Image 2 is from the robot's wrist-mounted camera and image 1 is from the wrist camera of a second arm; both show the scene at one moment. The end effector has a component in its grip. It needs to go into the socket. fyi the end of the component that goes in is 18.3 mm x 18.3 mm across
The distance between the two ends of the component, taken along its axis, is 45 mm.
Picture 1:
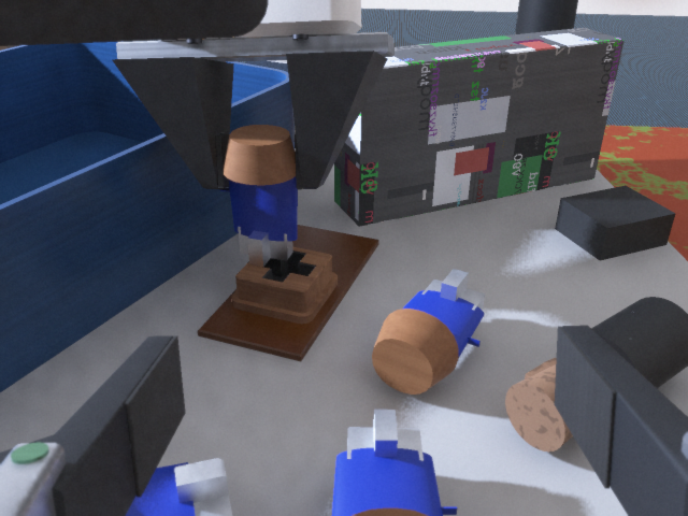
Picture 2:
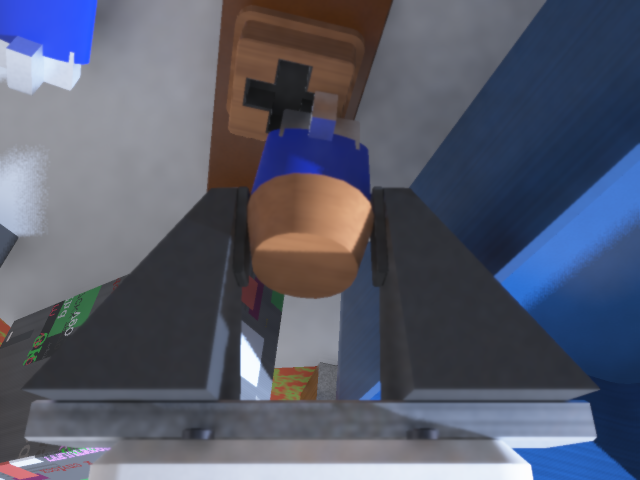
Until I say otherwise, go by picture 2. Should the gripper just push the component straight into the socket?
No. Turn the component 3° clockwise, as seen from its rear end. Shift the component 8.5 mm left and 4.0 mm to the near side. Then push it straight in.
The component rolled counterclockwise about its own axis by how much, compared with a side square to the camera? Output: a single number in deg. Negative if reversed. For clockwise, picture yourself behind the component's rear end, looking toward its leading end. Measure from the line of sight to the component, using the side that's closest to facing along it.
-4
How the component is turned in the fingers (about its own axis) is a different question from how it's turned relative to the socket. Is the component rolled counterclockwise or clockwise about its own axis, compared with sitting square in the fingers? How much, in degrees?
Clockwise, 8°
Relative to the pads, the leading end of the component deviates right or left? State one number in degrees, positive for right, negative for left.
5
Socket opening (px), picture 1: [285, 265]
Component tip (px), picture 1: [266, 253]
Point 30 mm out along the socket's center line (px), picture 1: [281, 187]
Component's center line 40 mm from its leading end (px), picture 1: [260, 149]
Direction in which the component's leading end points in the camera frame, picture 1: [-0.01, 0.86, 0.51]
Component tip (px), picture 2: [320, 123]
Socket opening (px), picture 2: [287, 101]
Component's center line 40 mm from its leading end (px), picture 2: [306, 247]
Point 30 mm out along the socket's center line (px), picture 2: [271, 186]
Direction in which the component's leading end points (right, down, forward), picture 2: [0.08, -0.73, 0.68]
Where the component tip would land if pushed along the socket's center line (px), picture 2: [320, 121]
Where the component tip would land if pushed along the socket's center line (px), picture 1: [266, 255]
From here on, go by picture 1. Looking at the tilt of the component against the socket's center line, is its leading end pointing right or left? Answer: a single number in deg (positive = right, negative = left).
0
